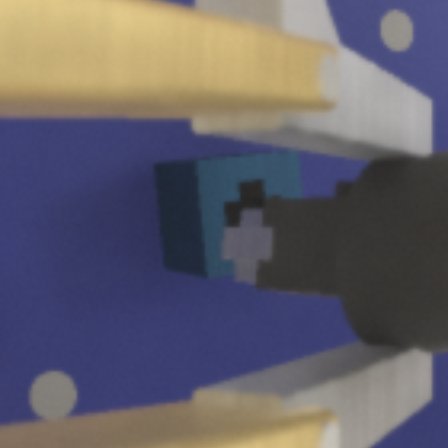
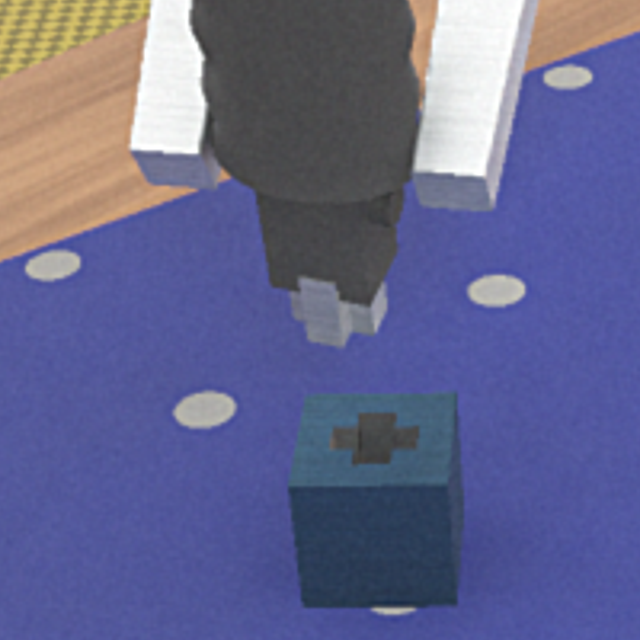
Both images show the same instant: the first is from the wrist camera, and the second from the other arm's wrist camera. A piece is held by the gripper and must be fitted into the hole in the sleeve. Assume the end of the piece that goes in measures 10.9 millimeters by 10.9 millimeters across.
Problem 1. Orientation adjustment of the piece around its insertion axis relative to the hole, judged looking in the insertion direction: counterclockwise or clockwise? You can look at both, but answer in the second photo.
counterclockwise
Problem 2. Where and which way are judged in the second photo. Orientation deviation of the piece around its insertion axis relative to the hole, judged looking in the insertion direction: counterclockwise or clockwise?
clockwise
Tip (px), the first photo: (248, 247)
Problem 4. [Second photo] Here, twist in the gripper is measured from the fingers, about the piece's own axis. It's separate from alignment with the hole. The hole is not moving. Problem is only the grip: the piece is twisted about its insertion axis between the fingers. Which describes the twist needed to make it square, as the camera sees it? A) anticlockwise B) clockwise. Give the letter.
A
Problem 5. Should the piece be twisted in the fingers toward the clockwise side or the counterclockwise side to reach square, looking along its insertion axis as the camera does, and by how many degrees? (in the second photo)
the counterclockwise side, 8 degrees
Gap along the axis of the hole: 13 mm
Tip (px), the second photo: (340, 315)
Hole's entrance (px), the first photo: (254, 212)
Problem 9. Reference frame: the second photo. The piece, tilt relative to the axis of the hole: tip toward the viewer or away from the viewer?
Away
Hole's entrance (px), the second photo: (374, 438)
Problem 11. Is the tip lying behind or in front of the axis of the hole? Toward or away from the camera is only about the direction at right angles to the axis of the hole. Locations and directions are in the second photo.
Behind
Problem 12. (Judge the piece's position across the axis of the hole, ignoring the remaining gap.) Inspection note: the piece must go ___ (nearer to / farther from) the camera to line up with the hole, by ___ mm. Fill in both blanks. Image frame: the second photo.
Nearer to, 9 mm
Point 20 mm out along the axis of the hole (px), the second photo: (362, 304)
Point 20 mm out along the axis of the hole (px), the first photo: (314, 216)
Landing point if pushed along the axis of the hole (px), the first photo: (213, 242)
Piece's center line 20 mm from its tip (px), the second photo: (325, 199)
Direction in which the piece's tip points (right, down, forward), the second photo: [0.07, 0.69, 0.72]
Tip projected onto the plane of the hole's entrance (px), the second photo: (349, 401)
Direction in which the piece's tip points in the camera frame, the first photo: [-0.75, 0.00, 0.66]
